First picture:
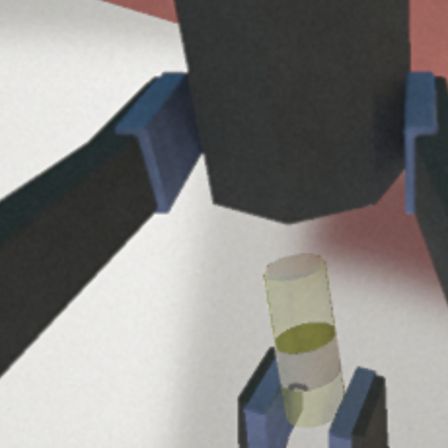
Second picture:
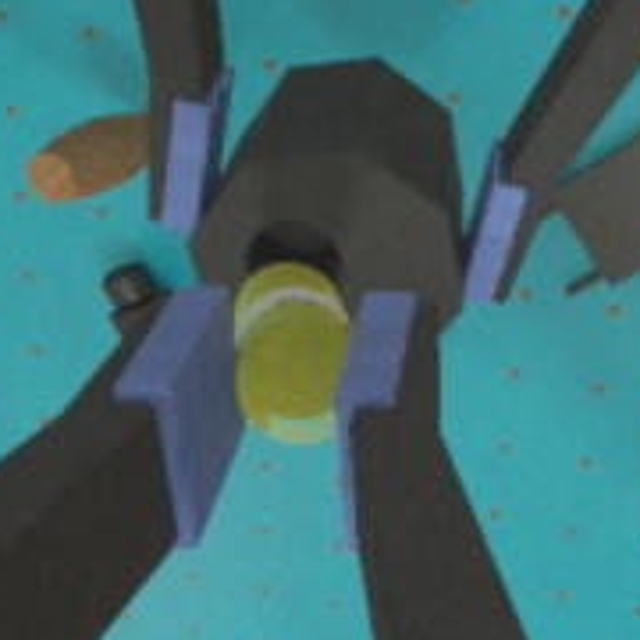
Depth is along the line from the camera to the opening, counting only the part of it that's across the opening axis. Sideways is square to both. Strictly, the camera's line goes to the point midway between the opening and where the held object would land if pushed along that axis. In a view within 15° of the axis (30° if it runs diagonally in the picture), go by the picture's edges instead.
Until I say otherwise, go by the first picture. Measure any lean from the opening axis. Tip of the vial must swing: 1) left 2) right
2
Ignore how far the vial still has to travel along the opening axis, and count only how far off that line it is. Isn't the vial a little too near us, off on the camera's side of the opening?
Yes
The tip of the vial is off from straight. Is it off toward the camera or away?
away
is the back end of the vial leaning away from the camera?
no
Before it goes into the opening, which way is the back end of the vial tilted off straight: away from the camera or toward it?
The back end is tilted 20° toward the camera.
